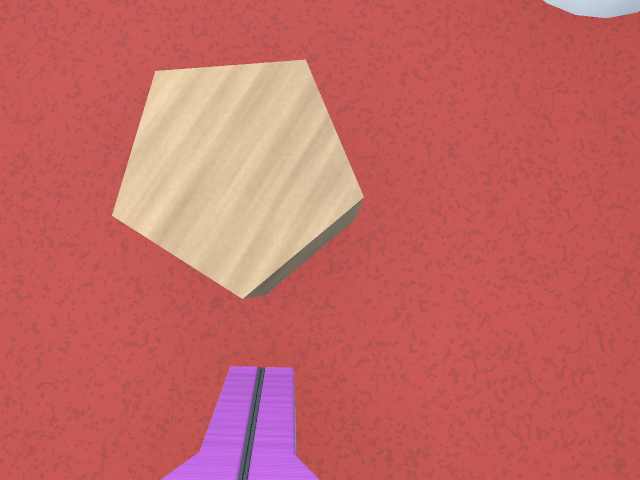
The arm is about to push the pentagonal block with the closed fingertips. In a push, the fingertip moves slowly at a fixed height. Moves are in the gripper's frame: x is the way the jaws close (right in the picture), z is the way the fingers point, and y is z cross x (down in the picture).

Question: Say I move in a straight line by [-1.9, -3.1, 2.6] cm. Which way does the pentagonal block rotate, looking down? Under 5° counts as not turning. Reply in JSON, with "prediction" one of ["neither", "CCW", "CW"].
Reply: {"prediction": "CW"}

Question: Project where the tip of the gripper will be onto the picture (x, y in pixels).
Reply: [199, 234]

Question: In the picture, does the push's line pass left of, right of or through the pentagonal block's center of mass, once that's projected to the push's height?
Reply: Left of it

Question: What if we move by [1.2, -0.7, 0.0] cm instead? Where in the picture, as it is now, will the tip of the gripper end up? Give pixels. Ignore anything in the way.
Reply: [311, 376]
